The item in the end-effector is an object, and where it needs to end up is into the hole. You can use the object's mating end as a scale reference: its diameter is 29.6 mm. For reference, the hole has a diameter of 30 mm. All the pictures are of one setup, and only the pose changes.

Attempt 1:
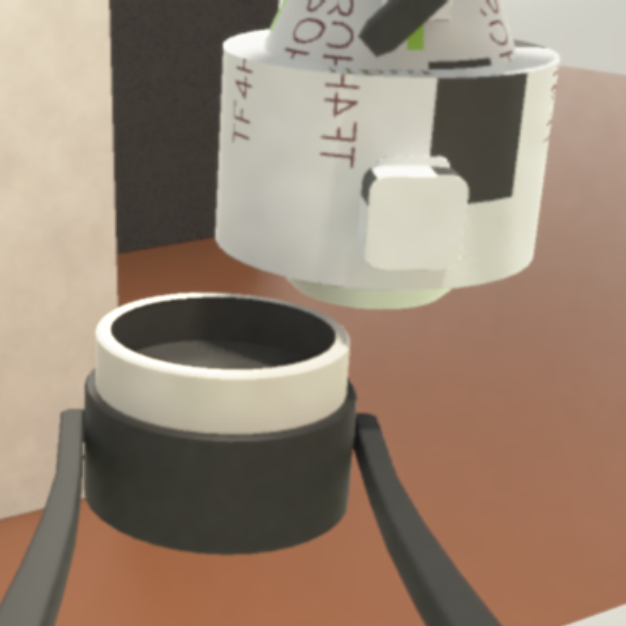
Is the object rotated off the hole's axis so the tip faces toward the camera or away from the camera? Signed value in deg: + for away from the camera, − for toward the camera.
+1.0
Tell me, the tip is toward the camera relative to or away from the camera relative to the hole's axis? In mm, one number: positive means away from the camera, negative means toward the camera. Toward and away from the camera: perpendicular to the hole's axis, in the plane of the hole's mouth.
+23
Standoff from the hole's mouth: 0 mm

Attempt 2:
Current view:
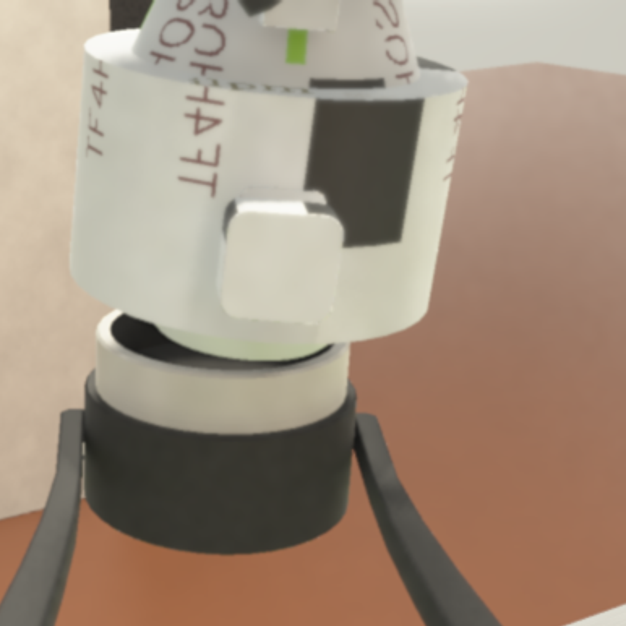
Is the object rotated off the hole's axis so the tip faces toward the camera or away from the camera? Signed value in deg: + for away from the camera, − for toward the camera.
+1.1
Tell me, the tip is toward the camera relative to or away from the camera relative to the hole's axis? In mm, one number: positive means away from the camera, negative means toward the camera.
-6
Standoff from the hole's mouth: 3 mm

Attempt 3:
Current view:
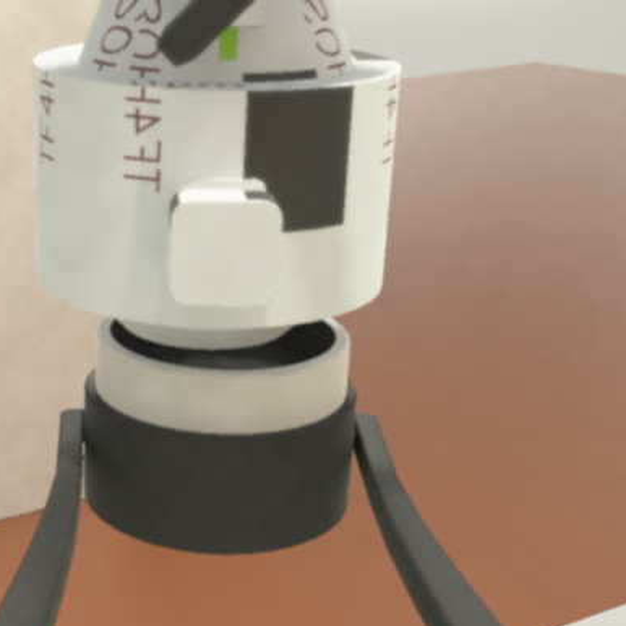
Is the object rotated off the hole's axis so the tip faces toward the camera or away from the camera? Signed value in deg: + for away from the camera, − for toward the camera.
-0.2
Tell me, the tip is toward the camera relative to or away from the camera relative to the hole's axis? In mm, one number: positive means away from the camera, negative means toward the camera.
0
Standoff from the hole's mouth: 1 mm

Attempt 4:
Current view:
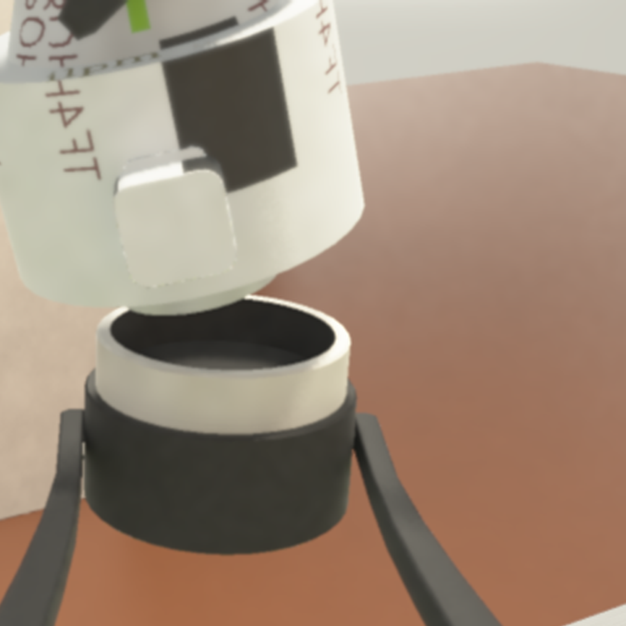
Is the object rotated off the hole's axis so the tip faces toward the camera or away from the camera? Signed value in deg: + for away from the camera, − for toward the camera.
+5.7
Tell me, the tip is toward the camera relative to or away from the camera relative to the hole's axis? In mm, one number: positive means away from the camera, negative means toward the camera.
0
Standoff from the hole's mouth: 7 mm

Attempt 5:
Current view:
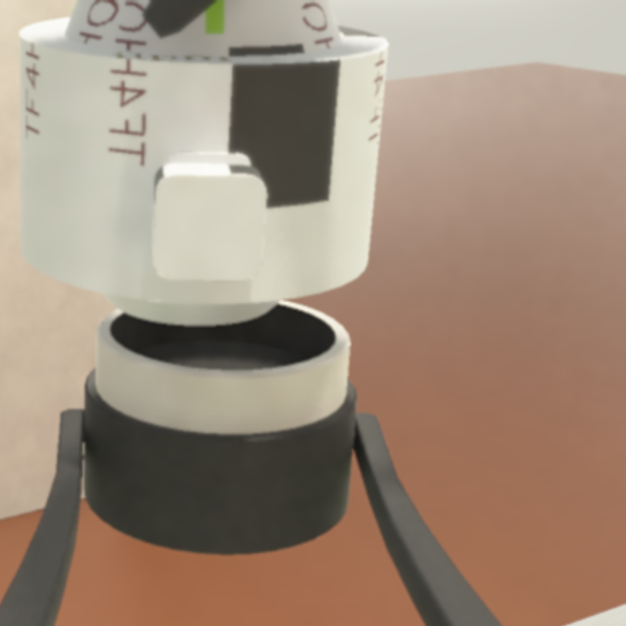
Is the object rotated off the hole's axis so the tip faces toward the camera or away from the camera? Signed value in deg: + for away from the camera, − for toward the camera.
+0.3
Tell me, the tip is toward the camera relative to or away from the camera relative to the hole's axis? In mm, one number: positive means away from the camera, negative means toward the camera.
0
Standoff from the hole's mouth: 4 mm

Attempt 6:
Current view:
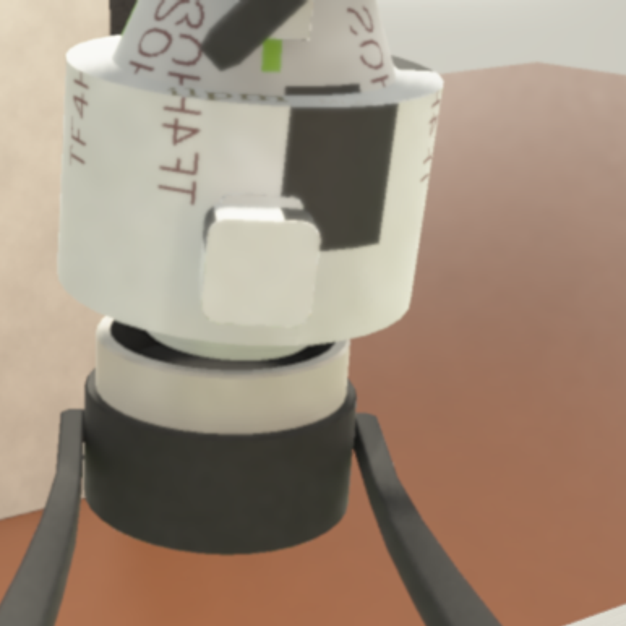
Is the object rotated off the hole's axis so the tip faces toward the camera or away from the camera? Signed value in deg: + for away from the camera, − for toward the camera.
+2.2
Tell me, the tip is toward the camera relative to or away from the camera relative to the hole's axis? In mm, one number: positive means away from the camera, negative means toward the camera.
-3
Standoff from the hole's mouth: 2 mm

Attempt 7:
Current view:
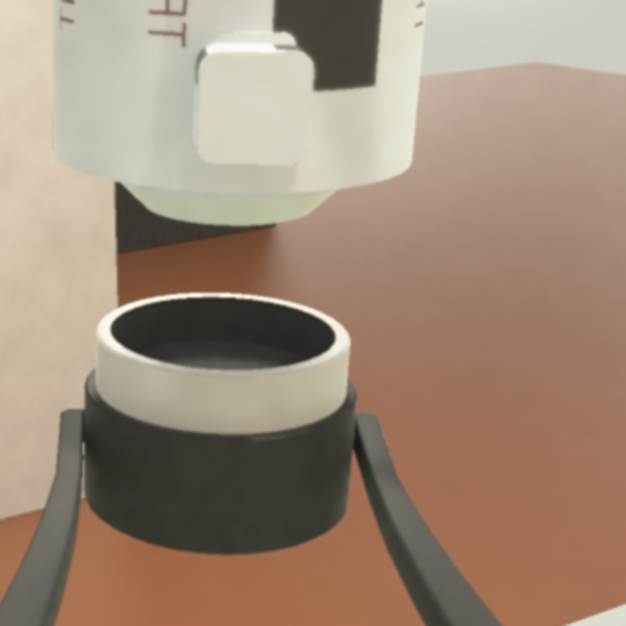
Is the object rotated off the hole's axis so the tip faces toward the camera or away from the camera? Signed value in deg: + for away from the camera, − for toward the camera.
0.0
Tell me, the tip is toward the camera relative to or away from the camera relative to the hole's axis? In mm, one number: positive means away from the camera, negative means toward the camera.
0
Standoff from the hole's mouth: 17 mm

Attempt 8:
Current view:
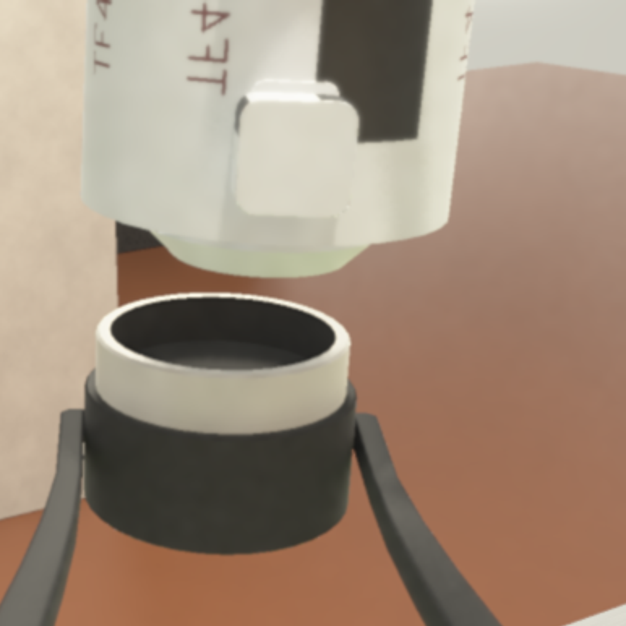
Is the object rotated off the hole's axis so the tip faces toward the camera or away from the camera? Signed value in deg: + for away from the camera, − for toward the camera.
-1.9
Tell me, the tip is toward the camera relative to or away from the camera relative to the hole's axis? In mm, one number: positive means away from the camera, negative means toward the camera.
-6
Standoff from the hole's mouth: 12 mm
